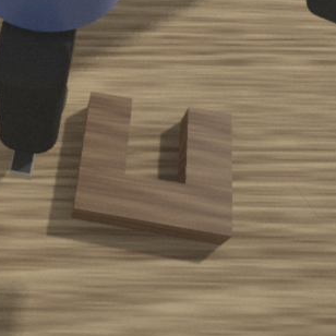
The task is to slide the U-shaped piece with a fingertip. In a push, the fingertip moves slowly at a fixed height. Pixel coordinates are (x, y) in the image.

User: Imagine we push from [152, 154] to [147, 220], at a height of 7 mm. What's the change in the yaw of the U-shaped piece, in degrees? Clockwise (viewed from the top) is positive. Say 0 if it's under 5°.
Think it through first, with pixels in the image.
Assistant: In the image, it goes mostly down.
The center of mass is at [152, 172].
The push's line passes through the center of mass.
Pushing down, through the center of mass, slides it with almost no turn.
Answer: 0
